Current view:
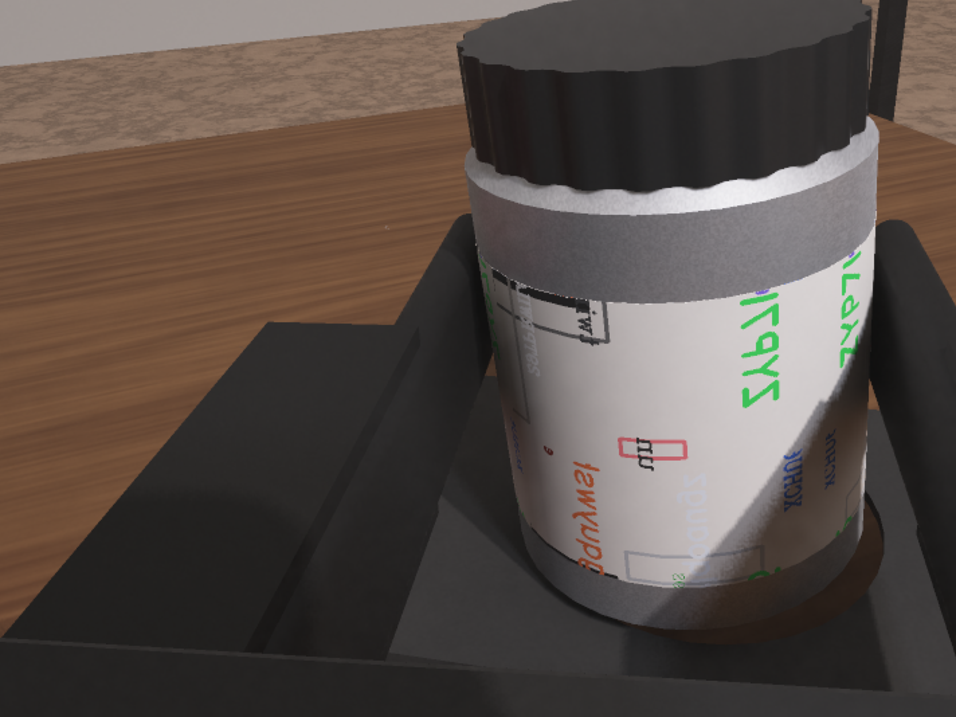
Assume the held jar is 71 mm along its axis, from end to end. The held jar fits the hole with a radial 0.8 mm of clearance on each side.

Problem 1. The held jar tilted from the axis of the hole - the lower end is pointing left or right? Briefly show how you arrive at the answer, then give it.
Lower end at [689, 512]
50 mm back along its center line: [670, 195]
If it were straight, that would be at [699, 192]
The difference has a component of 28.9 px left
At about 8.05 px/mm, that's 28.9 / 8.05 = 3.6 mm
Its tail end leans asin(3.6 / 50) = 4° that way, so its lower end points right
=> right

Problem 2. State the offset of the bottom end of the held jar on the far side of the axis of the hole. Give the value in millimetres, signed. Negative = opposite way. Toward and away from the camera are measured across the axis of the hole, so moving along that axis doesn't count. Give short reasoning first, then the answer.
Lower end at [689, 512], hole at [707, 514]
Gap along the axis ≈ 1.8 mm
Pushed straight in, it lands at [688, 522]
Its miss has a component of 9.4 px to the near side
Scale that way ≈ 4.33 px/mm
Offset = 9.4 / 4.33 = 2.2 mm
=> -2.2

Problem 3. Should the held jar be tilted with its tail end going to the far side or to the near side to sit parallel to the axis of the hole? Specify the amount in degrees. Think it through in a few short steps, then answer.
If it were straight, the held jar would be seen about 51° from end-on
It's seen about 51° from end-on
Its tail end leans 51 - 51 = 0°
=> 0°

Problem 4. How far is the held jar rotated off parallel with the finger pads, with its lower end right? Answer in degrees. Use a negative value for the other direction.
4
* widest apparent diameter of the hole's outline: 347 px
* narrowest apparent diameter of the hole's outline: 222 px
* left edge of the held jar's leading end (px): [539, 511]
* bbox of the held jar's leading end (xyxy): [537, 425, 847, 629]
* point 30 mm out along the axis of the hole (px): [715, 338]
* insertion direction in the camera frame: [0.02, 0.90, 0.43]
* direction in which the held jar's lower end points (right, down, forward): [0.10, 0.89, 0.44]
